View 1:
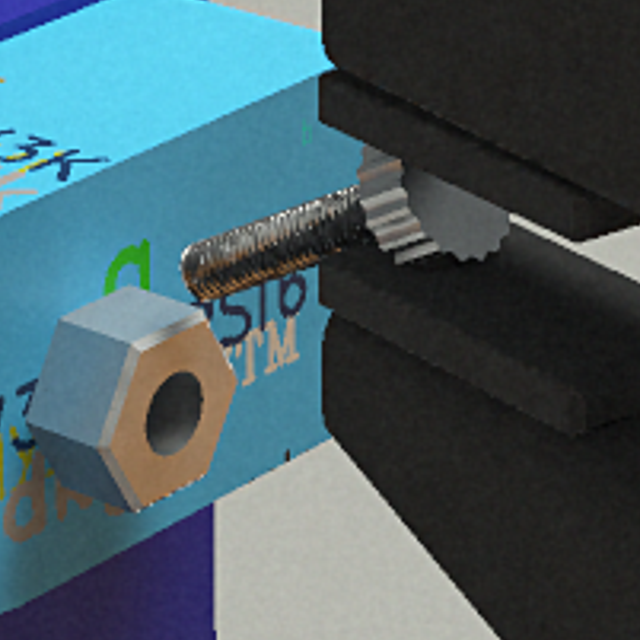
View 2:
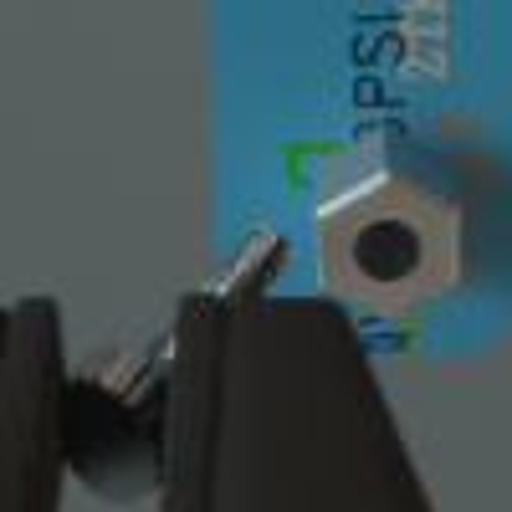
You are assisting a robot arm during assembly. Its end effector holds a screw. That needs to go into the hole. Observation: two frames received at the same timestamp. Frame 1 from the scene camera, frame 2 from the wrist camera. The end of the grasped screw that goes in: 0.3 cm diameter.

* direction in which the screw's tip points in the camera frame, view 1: [-0.61, 0.24, 0.75]
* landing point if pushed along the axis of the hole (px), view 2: (271, 237)
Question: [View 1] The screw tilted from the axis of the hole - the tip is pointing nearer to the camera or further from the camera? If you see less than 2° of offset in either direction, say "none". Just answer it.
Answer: further
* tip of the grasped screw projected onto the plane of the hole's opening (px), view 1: (188, 268)
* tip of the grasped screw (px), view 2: (271, 246)
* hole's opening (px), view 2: (387, 250)
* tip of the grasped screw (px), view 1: (201, 273)
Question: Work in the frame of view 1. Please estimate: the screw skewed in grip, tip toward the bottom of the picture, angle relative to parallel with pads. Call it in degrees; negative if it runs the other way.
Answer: 29
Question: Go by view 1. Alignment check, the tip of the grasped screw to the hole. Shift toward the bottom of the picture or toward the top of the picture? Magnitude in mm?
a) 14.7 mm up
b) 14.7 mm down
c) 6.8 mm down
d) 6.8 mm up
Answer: c
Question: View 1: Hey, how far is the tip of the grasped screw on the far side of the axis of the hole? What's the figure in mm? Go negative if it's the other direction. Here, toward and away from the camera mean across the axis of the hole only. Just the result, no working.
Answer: -2.7
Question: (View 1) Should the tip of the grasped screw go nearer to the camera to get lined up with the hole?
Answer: no
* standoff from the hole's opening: 0.8 mm
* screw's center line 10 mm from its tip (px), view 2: (179, 352)
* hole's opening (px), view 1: (174, 413)
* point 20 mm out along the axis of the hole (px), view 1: (511, 533)
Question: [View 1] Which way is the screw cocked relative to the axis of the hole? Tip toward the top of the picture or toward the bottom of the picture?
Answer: down
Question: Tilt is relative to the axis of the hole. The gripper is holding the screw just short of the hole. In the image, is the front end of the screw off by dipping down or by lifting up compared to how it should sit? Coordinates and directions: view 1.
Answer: down
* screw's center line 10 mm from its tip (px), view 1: (346, 221)
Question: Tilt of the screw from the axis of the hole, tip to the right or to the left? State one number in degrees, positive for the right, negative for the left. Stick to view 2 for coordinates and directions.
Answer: 29
